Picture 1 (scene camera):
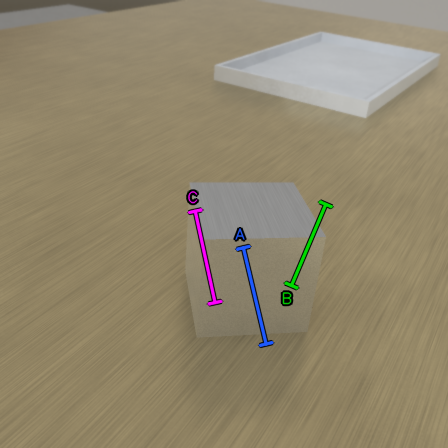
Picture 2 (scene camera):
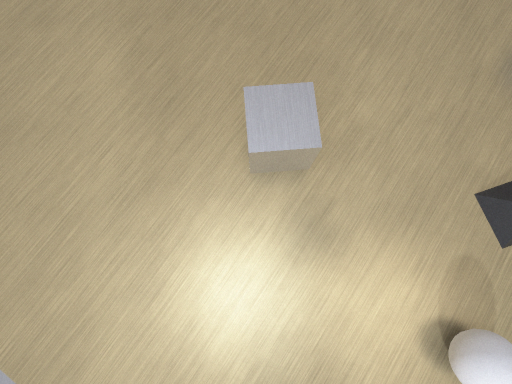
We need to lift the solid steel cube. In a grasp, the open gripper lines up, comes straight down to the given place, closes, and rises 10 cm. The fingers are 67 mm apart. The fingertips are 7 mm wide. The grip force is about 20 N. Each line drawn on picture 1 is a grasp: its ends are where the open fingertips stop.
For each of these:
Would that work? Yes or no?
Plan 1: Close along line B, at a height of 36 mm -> No
